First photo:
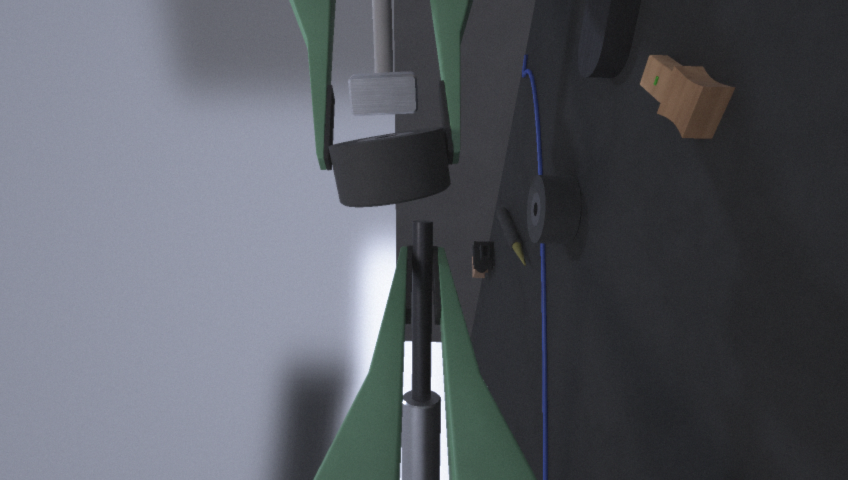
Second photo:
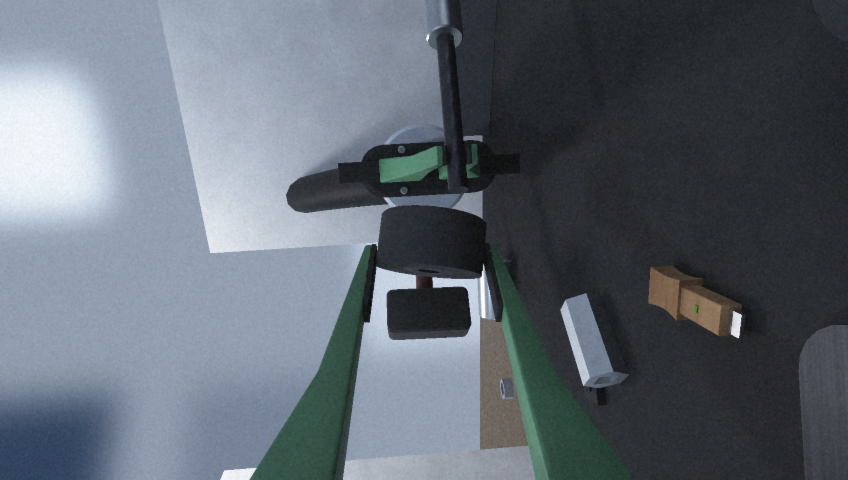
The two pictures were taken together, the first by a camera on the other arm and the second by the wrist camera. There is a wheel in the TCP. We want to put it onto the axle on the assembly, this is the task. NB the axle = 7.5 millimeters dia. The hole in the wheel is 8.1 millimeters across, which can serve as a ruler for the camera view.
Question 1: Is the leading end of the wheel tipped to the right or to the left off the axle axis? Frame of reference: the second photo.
Right
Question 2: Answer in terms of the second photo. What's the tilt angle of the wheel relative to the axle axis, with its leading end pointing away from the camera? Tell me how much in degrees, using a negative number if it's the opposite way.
-6
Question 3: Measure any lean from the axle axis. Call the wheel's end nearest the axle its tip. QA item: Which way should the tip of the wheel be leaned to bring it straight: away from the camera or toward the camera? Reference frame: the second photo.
The tip should be leaned 6° away from the camera.
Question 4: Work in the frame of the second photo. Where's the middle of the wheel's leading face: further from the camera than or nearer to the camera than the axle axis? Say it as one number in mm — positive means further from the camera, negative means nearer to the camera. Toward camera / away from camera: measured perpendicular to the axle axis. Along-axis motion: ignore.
2
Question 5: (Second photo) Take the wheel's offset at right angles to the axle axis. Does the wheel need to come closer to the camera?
Yes.
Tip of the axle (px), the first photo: (422, 221)
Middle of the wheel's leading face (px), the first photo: (395, 193)
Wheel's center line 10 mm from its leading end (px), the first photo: (390, 165)
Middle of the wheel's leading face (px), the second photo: (434, 219)
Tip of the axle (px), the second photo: (458, 190)
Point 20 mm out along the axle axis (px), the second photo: (462, 240)
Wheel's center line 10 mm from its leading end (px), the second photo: (431, 245)
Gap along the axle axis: 10 mm
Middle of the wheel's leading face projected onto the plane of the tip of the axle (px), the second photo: (432, 194)
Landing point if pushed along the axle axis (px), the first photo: (395, 222)
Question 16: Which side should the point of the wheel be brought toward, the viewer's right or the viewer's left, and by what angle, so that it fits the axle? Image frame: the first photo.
The viewer's left, 9°
